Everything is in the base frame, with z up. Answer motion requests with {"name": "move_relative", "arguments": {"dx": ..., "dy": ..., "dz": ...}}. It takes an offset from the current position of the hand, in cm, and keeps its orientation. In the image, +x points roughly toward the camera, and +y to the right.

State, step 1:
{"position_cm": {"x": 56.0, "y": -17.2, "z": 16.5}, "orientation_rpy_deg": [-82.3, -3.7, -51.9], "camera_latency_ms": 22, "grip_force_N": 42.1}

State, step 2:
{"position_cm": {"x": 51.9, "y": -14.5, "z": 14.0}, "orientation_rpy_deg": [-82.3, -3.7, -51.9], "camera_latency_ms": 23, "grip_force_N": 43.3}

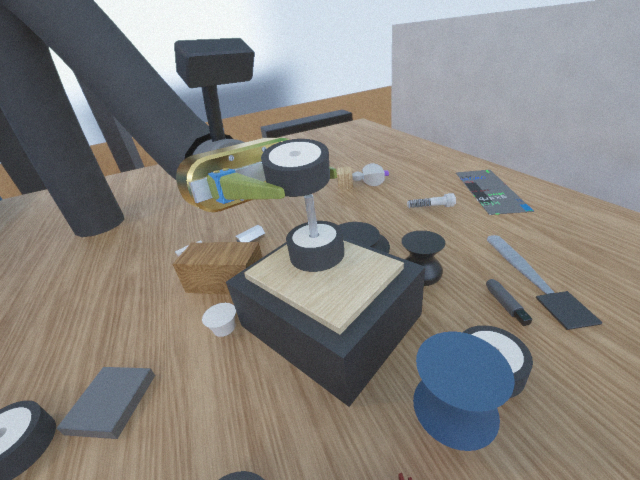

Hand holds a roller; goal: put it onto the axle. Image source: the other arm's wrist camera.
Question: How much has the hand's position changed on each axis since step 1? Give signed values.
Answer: {"x": -4.1, "y": 2.7, "z": -2.5}
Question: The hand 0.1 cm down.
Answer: {"name": "move_relative", "arguments": {"dx": 0.0, "dy": 0.0, "dz": -0.1}}
